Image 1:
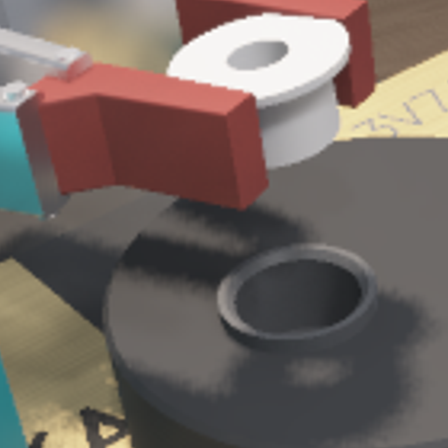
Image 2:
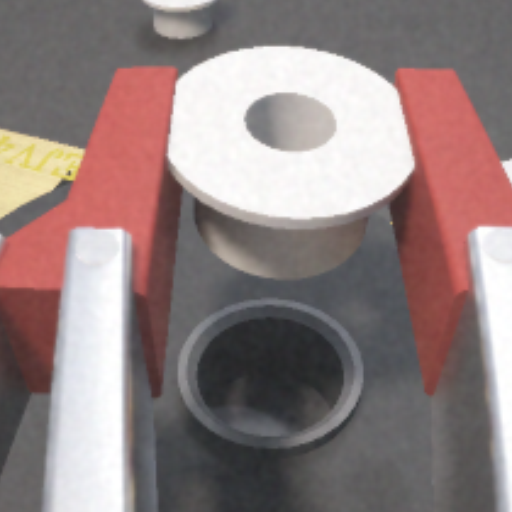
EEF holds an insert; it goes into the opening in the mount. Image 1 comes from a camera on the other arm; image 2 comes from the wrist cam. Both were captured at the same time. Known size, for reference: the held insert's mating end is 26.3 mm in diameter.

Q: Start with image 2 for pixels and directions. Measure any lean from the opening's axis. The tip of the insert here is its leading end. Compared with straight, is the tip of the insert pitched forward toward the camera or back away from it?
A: The tip is pitched back away from the camera.

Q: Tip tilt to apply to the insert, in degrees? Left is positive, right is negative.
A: -3°
